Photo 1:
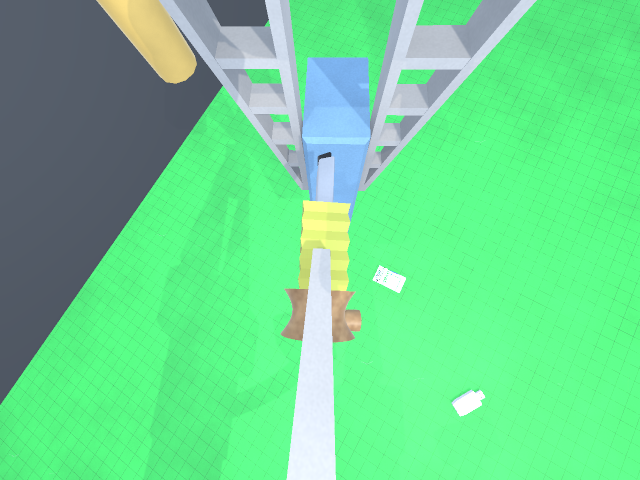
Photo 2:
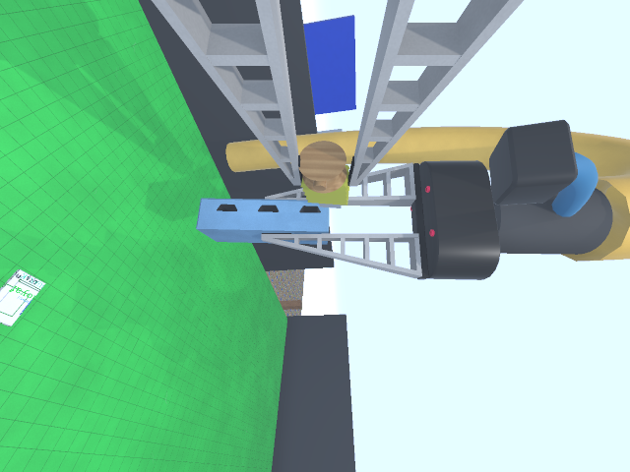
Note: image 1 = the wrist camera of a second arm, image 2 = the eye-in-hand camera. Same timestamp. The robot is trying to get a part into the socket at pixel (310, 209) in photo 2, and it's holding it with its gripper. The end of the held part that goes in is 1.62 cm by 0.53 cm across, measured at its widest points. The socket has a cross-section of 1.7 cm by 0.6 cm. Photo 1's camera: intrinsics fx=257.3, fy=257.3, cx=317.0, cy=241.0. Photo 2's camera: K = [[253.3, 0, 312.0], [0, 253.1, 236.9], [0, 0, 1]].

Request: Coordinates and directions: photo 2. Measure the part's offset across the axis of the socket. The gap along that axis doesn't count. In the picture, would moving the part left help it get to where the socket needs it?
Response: Yes
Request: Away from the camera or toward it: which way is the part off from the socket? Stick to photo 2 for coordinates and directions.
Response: toward
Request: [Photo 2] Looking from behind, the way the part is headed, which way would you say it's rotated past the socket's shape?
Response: Clockwise.
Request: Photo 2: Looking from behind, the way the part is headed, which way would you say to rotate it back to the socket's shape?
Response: Counterclockwise.
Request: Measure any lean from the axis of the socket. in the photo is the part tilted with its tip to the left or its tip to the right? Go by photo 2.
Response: right
